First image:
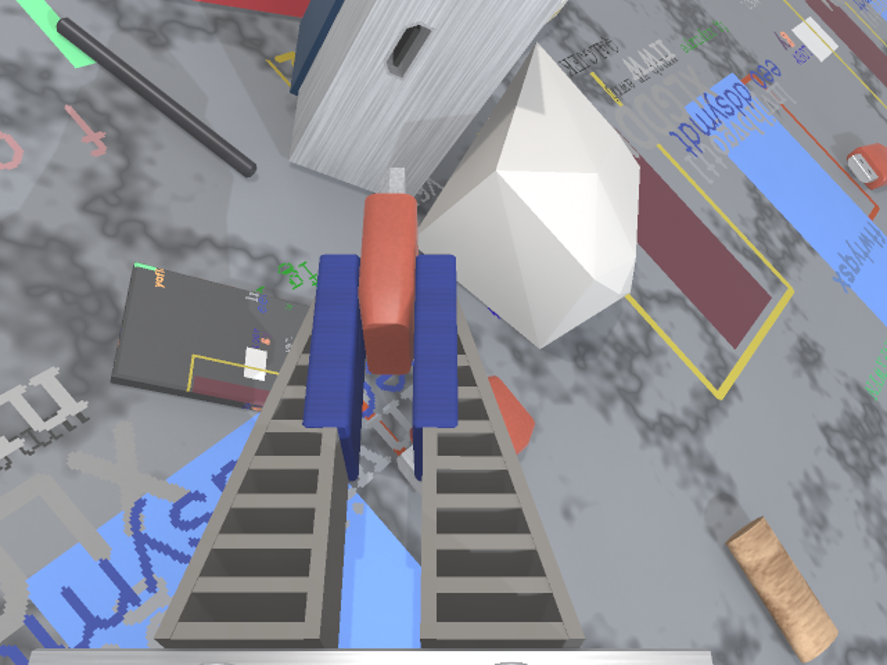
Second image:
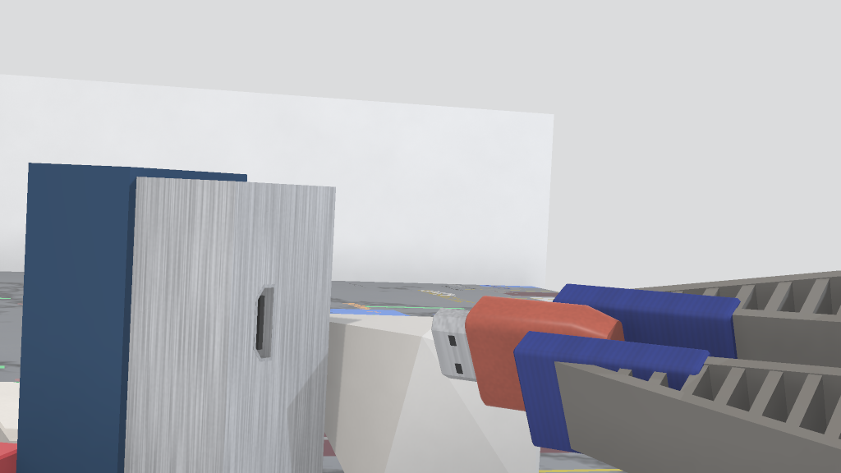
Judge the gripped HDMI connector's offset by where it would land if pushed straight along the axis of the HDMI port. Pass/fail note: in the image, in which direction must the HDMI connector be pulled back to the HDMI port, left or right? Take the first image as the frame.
Right

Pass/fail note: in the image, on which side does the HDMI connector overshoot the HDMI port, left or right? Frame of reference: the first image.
Left

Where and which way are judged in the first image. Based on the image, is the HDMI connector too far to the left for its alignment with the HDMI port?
Yes

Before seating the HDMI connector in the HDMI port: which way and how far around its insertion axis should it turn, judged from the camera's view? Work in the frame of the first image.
clockwise 29°

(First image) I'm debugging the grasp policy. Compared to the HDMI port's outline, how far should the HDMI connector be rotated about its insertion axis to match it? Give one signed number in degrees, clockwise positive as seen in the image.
29°
